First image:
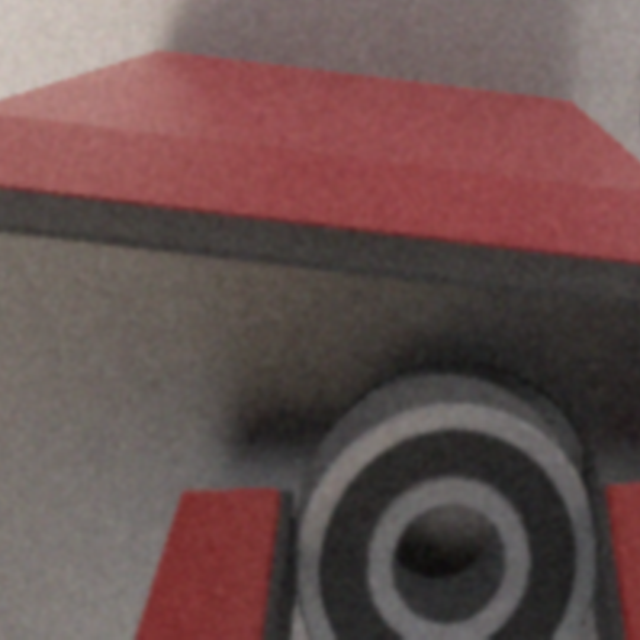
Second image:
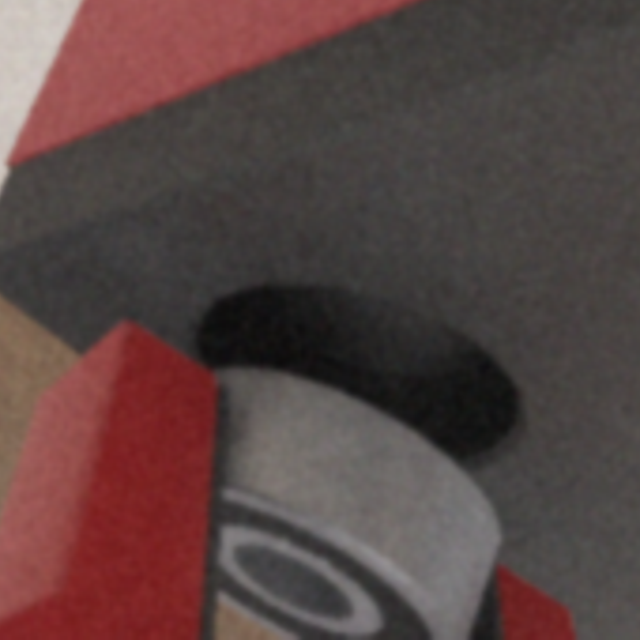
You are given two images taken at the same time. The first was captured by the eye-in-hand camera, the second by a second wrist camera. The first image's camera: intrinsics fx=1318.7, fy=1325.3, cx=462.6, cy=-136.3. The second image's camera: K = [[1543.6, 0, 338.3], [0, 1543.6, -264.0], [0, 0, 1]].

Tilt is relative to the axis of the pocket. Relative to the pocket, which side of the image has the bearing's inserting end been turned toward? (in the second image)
Right

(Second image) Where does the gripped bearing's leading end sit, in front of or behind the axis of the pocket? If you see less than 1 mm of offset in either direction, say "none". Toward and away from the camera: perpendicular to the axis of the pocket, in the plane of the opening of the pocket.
behind

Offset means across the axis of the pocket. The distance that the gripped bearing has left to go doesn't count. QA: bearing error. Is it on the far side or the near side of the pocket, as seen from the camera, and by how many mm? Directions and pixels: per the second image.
Far side, 1.9 mm

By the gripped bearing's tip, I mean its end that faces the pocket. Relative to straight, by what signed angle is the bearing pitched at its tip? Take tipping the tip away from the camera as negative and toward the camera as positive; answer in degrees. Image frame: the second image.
+3°
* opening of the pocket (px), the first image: x=455, y=502
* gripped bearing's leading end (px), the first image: x=438, y=522
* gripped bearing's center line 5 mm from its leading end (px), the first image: x=445, y=547
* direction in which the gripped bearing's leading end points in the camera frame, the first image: [-0.12, 0.09, 0.99]
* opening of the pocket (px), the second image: x=352, y=386
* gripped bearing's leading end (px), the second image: x=339, y=470
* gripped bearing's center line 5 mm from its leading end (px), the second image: x=311, y=539
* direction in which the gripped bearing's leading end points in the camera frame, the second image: [0.39, -0.61, 0.69]
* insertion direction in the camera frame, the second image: [0.22, -0.62, 0.75]
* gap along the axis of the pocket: 5.3 mm
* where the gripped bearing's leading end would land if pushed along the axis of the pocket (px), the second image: x=355, y=400
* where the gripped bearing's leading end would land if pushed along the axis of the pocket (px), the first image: x=438, y=488

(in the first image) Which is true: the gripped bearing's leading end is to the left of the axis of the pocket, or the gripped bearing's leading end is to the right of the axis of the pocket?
left

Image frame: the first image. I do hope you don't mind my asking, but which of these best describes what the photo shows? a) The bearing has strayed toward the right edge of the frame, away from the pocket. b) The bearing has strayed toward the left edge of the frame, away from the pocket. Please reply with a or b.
b

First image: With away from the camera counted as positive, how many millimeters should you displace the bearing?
1.3 mm

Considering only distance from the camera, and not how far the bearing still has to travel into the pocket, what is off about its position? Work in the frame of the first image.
It is too close to the camera
